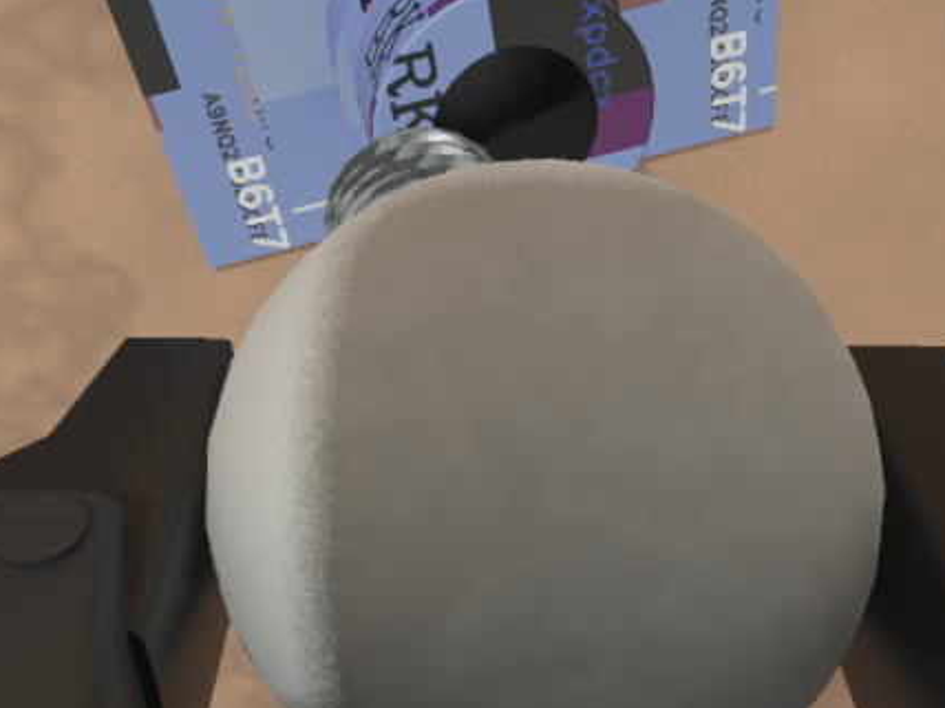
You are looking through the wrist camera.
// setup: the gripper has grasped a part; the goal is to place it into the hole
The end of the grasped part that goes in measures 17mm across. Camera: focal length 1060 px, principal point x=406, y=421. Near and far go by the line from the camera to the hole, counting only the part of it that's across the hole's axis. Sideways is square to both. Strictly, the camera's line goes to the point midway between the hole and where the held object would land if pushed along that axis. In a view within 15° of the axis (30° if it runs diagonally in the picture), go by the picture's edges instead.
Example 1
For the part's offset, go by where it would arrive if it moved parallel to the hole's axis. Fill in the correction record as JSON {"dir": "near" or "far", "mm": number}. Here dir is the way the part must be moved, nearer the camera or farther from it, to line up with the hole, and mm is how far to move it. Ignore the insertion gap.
{"dir": "far", "mm": 5}

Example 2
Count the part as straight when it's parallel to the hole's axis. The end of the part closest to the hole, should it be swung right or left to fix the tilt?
It should be swung right.

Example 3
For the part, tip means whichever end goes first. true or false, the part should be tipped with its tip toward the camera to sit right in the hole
true

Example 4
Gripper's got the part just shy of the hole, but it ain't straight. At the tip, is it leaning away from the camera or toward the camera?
Away
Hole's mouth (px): x=515, y=130
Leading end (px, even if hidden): x=414, y=213
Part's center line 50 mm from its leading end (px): x=586, y=617
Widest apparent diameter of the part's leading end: 172 px
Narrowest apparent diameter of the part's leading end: 154 px
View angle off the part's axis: 27°
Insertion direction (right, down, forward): [-0.14, -0.63, 0.76]
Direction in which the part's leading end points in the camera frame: [-0.17, -0.58, 0.80]
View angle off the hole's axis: 28°
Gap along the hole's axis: 16 mm
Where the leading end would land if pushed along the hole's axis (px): x=390, y=135
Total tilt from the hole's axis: 4°
